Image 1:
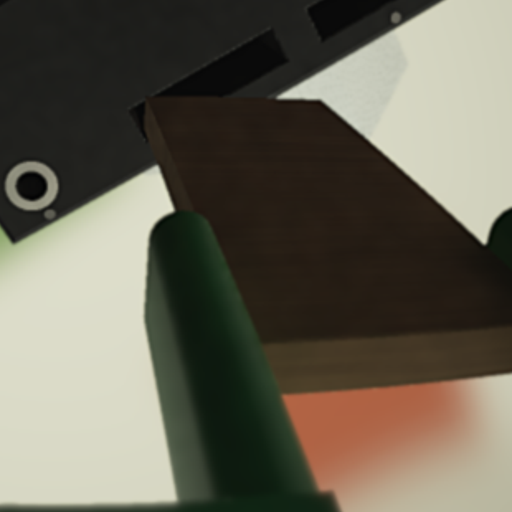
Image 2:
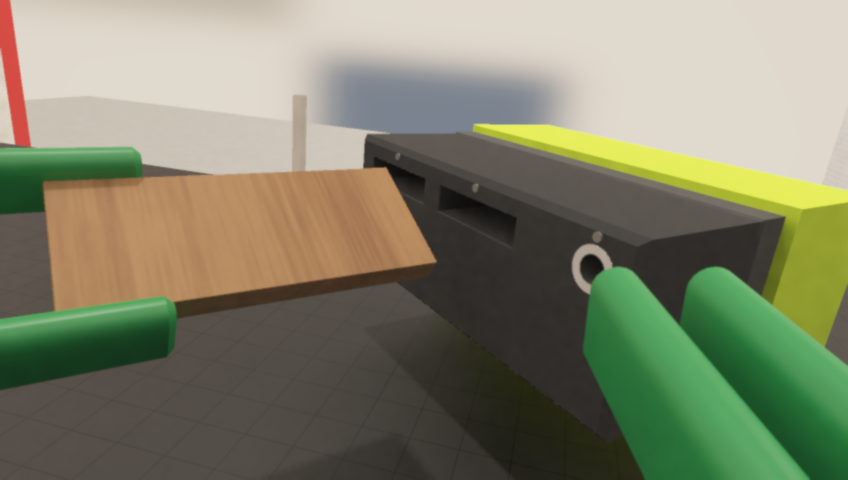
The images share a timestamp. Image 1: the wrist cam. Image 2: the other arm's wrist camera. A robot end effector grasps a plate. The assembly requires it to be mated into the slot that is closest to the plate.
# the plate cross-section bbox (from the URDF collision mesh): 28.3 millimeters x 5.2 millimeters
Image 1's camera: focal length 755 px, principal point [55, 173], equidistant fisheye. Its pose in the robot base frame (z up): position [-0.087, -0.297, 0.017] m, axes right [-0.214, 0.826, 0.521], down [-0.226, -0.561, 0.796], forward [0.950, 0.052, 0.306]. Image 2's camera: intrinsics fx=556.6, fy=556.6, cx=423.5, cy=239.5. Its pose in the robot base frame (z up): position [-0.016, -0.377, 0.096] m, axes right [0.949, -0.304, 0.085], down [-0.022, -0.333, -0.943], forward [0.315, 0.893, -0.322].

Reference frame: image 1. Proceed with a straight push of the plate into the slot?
Not yet. Roll the plate 31° counterclockwise, as seen from its back end. Then slide it straight in.
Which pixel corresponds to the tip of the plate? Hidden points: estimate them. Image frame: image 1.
[234, 113]
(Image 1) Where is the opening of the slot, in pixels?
[208, 85]
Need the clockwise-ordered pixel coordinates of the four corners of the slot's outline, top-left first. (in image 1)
[127, 110], [271, 28], [287, 60], [145, 141]
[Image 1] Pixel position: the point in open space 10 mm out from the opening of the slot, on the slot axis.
[220, 100]
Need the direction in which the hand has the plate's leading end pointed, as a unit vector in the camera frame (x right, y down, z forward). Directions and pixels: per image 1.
[0.00, -0.36, 0.93]
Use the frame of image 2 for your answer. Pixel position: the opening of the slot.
[473, 214]
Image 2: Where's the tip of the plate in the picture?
[406, 219]
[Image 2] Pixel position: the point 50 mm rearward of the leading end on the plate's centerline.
[165, 243]
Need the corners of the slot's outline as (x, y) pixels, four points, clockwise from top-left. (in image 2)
[440, 185], [515, 218], [511, 247], [437, 210]
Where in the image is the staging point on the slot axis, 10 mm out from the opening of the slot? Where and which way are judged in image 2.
[438, 217]
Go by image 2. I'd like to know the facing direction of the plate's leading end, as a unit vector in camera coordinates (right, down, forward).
[0.84, -0.10, 0.53]
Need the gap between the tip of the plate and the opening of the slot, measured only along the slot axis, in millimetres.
18.4 mm
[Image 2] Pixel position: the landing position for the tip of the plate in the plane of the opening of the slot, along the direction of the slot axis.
[471, 213]
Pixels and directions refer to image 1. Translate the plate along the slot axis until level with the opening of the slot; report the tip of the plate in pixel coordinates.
[211, 83]
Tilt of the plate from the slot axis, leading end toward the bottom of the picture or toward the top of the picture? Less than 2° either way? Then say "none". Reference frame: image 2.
none
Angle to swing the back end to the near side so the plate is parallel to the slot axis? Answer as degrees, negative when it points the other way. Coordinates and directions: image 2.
0
